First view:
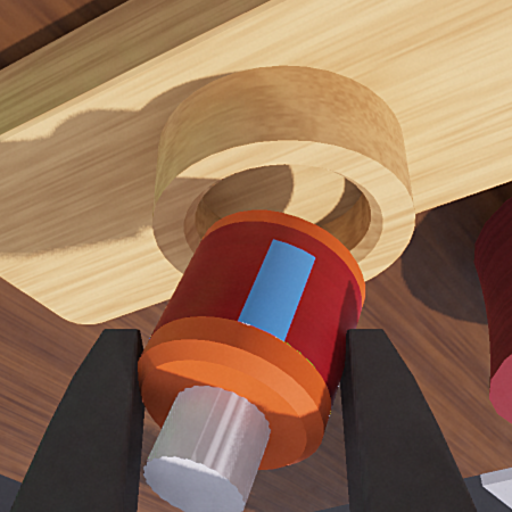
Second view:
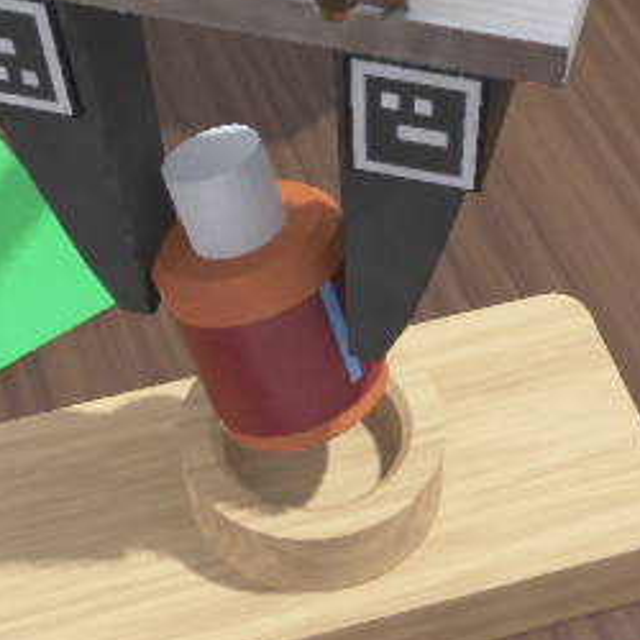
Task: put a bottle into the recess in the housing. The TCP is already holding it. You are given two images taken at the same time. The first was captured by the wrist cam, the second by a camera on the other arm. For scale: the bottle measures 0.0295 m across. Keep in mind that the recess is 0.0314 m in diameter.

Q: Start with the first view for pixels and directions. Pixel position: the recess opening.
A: (283, 230)
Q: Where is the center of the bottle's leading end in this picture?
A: (283, 268)
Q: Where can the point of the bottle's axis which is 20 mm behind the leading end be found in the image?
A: (247, 356)
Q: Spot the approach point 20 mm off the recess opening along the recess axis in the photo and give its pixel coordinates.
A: (286, 328)
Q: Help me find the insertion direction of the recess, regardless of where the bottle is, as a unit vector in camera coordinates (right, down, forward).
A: [0.00, -0.80, 0.60]
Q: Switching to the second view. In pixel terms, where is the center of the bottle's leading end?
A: (306, 399)
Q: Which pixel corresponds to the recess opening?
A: (311, 426)
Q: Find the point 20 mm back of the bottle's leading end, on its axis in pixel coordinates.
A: (266, 297)
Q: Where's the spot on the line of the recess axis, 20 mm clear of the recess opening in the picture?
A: (304, 346)
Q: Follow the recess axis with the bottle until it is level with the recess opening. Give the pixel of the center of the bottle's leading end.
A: (309, 429)
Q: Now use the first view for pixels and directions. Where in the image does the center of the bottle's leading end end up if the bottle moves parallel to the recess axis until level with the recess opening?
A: (282, 232)
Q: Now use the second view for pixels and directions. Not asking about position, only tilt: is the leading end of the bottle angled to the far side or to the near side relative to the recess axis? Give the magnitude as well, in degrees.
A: near side, 15°
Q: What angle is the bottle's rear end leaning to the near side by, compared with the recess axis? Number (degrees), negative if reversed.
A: -15
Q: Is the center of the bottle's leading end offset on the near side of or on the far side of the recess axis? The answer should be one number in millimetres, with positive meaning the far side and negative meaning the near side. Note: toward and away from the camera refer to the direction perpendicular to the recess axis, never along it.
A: -0.5
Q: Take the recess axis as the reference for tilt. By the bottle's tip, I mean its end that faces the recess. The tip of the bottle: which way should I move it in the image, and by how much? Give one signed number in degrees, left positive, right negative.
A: 14°
